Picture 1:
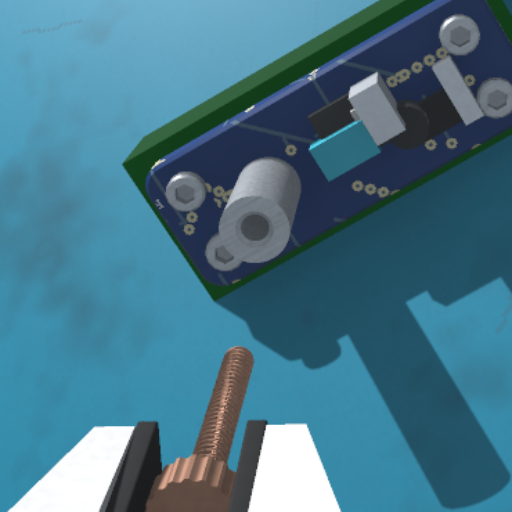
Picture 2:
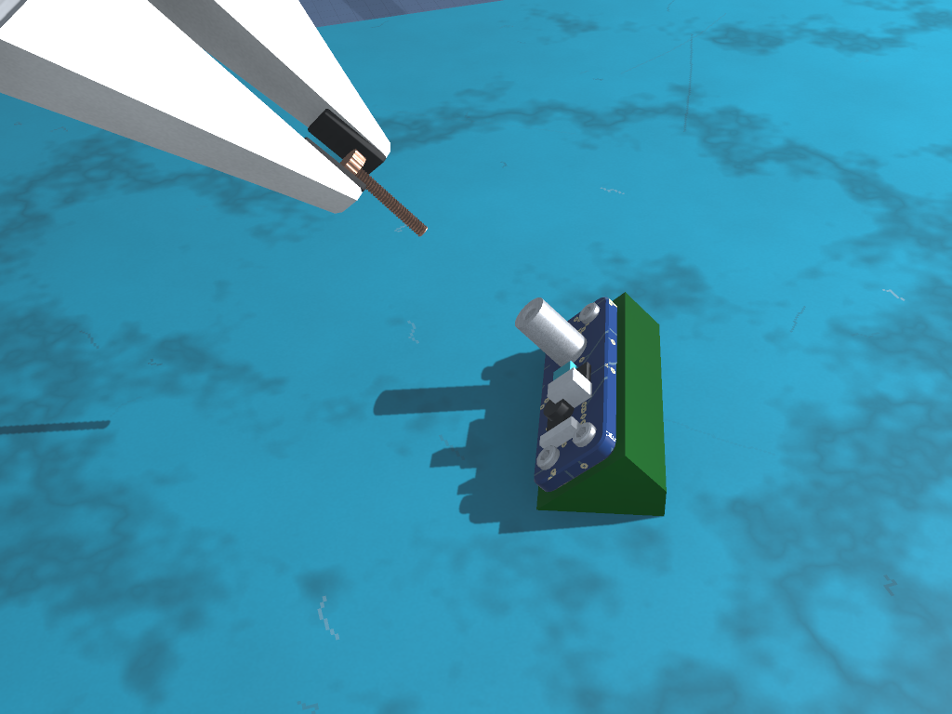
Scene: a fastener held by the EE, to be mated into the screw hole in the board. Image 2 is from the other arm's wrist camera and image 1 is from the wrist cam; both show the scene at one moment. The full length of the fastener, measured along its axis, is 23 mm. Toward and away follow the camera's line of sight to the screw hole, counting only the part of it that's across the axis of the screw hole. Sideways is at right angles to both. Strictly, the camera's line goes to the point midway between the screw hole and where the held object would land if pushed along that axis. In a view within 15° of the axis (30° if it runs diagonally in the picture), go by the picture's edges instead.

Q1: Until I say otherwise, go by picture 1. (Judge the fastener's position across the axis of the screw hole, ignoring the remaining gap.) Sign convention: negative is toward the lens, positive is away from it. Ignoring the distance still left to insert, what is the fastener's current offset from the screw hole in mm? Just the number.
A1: -1.1
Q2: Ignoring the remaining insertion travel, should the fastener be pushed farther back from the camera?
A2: Yes.
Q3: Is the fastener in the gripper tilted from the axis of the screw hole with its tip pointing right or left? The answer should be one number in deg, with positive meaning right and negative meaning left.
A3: 0.0
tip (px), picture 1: (239, 359)
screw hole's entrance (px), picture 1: (254, 229)
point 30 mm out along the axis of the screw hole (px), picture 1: (212, 348)
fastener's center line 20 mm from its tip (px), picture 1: (199, 492)
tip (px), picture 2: (423, 232)
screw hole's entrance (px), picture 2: (528, 312)
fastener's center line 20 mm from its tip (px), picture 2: (356, 172)
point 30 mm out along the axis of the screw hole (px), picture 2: (437, 229)
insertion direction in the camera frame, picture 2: [0.71, 0.61, 0.37]
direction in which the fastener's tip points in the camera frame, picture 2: [0.71, 0.61, 0.37]
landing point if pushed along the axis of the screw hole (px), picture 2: (523, 322)
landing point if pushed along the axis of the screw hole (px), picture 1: (277, 227)
